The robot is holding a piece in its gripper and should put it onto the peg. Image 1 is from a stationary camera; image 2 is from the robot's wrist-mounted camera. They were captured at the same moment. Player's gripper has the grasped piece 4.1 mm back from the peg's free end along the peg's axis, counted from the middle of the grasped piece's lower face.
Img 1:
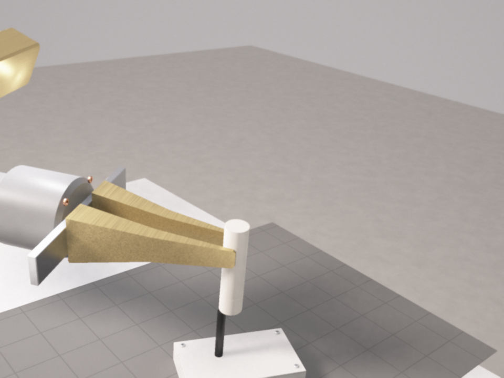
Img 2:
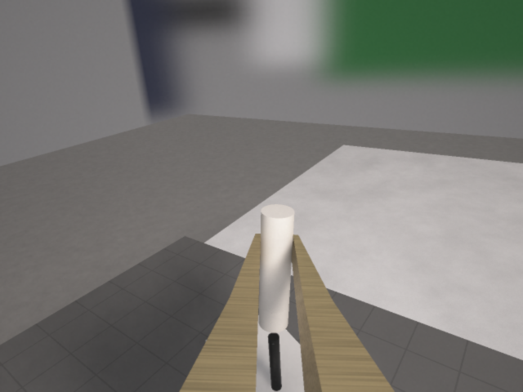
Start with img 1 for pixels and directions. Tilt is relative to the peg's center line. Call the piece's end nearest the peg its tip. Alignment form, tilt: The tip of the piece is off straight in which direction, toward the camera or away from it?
The tip is off straight by 5° away from the camera.

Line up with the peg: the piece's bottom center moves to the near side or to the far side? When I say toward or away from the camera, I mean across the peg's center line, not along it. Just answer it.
Far side
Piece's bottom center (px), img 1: (230, 308)
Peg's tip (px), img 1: (221, 311)
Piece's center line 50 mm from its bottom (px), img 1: (235, 249)
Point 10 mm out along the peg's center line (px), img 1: (222, 299)
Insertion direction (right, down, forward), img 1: [-0.08, 0.91, 0.40]
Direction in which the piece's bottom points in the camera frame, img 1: [-0.08, 0.88, 0.47]
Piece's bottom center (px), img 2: (273, 322)
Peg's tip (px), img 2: (273, 336)
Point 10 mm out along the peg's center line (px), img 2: (272, 322)
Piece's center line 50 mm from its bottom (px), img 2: (276, 243)
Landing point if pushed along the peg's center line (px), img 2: (273, 328)
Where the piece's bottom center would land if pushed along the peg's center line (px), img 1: (230, 313)

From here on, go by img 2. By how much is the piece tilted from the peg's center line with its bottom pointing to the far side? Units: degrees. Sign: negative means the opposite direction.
-1

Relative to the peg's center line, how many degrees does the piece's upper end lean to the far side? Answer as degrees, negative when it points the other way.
1

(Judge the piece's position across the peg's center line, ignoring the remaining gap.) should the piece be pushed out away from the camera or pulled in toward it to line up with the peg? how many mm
pulled in toward the camera, 6 mm

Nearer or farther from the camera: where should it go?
nearer
